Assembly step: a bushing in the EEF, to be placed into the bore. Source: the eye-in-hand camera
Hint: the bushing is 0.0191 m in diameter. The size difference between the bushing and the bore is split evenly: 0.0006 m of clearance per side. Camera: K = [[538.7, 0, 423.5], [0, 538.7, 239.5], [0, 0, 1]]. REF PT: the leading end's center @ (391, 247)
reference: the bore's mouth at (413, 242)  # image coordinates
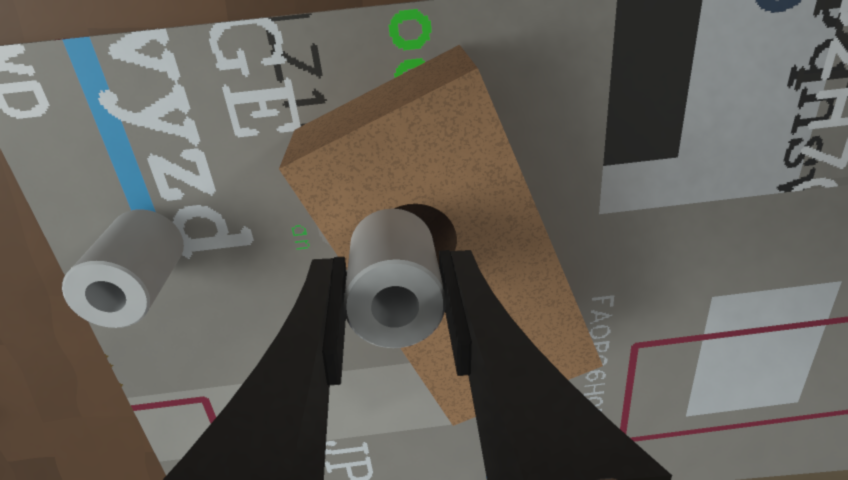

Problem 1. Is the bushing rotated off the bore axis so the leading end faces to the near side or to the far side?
far side

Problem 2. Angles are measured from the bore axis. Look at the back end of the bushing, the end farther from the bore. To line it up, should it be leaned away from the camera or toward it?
Away

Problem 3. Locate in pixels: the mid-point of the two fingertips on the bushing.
(393, 267)

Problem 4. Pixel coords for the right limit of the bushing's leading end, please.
(433, 243)

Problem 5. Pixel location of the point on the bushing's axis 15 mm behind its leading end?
(393, 277)

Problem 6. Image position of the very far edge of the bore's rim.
(416, 279)

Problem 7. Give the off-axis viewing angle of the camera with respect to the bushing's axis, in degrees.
24.6

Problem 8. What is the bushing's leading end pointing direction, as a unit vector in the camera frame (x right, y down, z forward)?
[-0.08, -0.40, 0.91]

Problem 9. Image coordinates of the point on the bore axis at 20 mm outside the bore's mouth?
(420, 292)

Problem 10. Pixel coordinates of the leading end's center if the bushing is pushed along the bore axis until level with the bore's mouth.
(391, 245)

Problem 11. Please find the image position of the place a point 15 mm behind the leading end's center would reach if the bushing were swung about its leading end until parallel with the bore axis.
(394, 284)

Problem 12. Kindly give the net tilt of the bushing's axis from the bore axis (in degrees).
5.7
